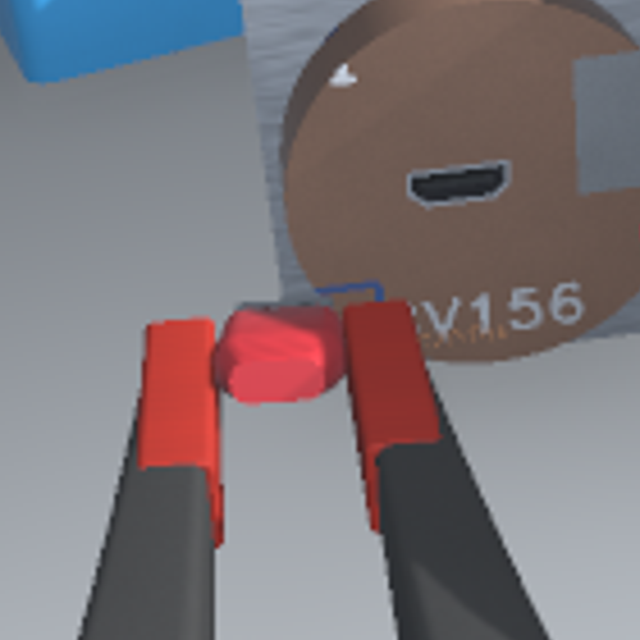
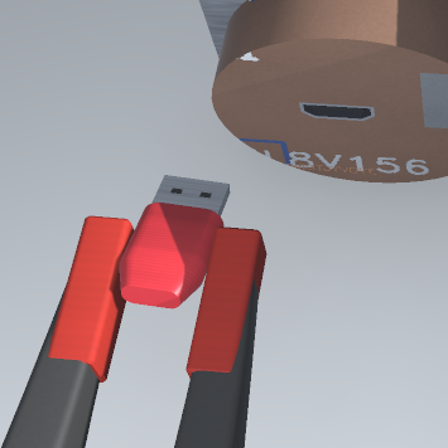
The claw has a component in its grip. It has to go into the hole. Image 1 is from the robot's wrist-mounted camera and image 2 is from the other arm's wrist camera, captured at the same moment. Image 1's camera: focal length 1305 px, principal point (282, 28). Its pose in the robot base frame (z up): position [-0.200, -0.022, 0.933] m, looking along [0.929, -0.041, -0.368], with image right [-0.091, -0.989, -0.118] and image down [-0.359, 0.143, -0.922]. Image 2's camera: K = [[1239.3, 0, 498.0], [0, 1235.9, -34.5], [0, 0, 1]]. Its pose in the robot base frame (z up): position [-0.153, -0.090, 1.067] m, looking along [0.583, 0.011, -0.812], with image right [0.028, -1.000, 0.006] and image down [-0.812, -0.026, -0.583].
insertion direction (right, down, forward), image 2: [0.07, -0.81, 0.58]
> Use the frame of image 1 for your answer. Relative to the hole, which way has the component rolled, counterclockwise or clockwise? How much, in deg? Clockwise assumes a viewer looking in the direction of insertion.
clockwise, 3°
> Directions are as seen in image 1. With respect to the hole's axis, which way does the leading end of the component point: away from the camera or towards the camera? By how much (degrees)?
away, 19°
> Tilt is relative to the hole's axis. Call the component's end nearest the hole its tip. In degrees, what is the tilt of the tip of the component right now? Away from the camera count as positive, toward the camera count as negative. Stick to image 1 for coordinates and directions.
+19°
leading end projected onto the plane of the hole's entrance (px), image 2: (212, 124)
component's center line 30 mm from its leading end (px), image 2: (150, 297)
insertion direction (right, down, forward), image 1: [-0.05, -0.36, 0.93]
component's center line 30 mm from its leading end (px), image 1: (277, 381)
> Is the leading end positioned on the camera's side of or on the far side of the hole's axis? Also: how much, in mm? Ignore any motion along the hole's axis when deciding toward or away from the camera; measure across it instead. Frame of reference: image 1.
far side, 6.3 mm
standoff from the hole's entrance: 14.9 mm
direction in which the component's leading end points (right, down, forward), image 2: [0.11, -0.57, 0.81]
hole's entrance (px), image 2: (337, 111)
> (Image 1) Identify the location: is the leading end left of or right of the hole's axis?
left
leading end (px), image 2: (198, 185)
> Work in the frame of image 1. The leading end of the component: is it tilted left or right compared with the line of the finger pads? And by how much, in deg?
right, 4°
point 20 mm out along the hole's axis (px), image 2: (323, 197)
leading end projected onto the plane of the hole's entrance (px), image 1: (280, 260)
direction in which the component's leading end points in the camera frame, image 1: [0.04, -0.05, 1.00]
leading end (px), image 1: (285, 315)
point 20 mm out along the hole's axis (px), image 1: (484, 253)
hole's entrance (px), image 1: (458, 184)
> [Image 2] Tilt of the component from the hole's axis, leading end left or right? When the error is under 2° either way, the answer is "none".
right
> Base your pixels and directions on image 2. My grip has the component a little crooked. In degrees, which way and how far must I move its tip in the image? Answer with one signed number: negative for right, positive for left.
7°
